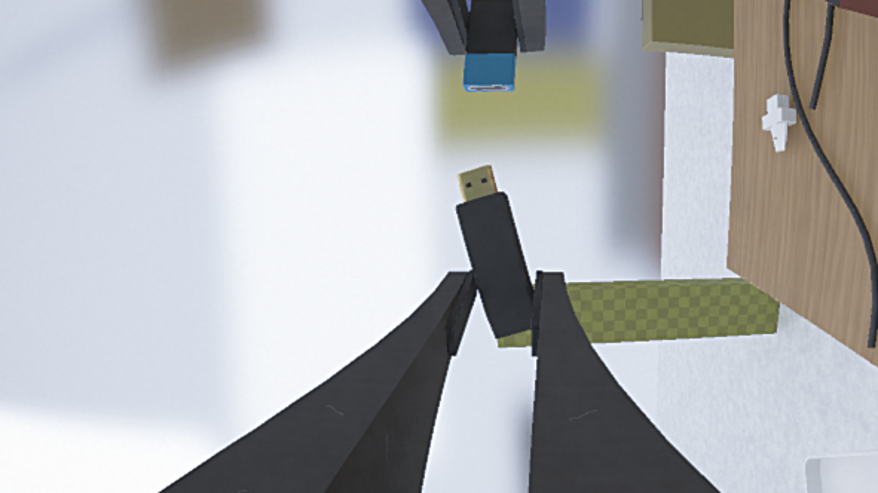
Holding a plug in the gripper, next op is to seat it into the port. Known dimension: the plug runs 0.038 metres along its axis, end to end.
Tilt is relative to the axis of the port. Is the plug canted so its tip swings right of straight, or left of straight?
Left
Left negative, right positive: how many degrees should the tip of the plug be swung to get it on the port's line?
16°
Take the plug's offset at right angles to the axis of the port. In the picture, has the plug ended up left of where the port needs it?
Yes
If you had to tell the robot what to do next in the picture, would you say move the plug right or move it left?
I'd say move it right.
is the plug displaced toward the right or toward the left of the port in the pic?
toward the left
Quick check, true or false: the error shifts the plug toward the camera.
True
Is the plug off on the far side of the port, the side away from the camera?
No
